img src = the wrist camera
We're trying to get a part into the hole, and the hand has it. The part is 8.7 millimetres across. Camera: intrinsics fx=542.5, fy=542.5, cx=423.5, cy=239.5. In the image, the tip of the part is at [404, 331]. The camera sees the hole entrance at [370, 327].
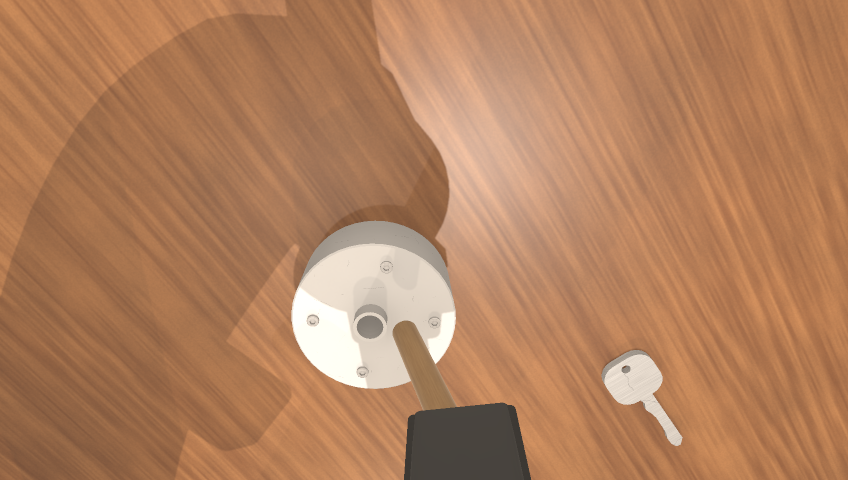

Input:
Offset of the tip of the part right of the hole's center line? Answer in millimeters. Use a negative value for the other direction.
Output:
+12.1
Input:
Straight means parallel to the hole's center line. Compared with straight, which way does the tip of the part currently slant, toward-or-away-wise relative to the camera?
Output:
Away from the camera
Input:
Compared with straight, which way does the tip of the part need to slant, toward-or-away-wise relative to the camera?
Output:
Toward the camera
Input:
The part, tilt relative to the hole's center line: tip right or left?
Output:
left
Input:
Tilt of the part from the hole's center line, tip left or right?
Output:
left
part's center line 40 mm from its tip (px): [436, 400]
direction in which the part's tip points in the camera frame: [-0.25, -0.32, 0.92]
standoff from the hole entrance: 3.0 mm
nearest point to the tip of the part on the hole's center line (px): [369, 331]
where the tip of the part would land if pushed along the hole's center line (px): [404, 327]
